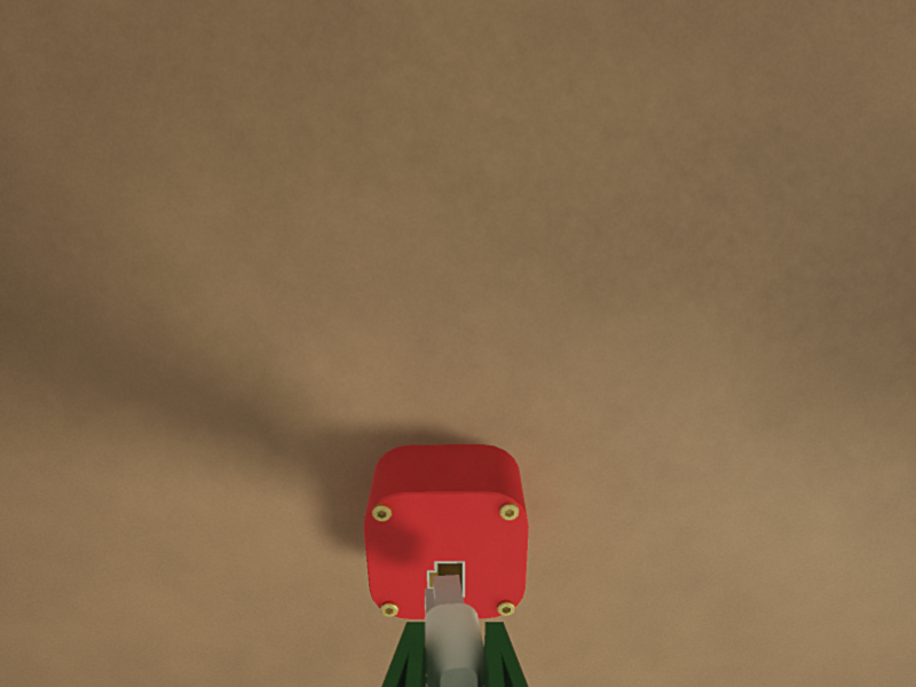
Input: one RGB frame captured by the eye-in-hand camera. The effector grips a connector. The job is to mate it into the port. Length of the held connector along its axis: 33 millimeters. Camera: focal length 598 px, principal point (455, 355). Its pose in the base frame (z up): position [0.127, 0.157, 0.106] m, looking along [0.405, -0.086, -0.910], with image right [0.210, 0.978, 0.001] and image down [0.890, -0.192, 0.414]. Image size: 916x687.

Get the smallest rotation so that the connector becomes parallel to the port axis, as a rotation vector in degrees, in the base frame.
[8, 14, 0]
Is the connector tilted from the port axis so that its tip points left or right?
left
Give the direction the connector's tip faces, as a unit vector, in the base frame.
[0.24, -0.14, -0.96]
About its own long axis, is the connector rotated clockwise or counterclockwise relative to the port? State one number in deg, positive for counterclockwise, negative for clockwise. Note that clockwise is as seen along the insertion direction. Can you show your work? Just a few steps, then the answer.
Across its tip, its midline runs from (428, 597) to (463, 595)
Matched to the port, that would run from (428, 597) to (463, 594)
So it's rolled about 1° clockwise
Answer: -1
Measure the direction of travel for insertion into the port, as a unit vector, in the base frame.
[0.00, 0.00, -1.00]
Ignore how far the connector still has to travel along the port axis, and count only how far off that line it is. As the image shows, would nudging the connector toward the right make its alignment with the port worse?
No
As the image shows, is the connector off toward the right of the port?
No
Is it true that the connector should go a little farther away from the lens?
Yes
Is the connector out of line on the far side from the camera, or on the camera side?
On the camera side, 7.1 mm.
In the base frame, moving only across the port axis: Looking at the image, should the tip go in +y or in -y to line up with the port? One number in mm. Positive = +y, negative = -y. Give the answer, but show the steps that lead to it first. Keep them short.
Move right ≈ 1.0 mm, along [0.22, 0.97, 0.00]
Move away from the camera ≈ 7.1 mm, along [0.97, -0.22, 0.00]
y: 1.0 × 0.97 + 7.1 × -0.22 = -0.6 mm
Answer: -0.6
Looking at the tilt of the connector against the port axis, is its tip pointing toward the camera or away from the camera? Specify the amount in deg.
away, 15°
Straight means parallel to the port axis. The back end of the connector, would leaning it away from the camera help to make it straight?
Yes
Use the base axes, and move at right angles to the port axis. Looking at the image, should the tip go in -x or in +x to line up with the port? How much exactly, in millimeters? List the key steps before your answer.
Move right ≈ 1.0 mm, along [0.22, 0.97, 0.00]
Move away from the camera ≈ 7.1 mm, along [0.97, -0.22, 0.00]
x: 1.0 × 0.22 + 7.1 × 0.97 = 7.1 mm
Answer: +x, 7.1 mm
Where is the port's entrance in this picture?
(449, 579)
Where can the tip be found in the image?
(446, 596)
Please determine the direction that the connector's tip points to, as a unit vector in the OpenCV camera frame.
[-0.09, -0.16, 0.98]
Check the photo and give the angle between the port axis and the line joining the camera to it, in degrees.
45°
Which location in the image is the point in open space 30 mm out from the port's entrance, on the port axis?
(449, 676)
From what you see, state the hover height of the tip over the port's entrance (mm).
12.7 mm
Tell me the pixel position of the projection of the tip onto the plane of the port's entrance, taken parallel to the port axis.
(446, 560)
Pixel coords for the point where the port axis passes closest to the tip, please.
(449, 616)
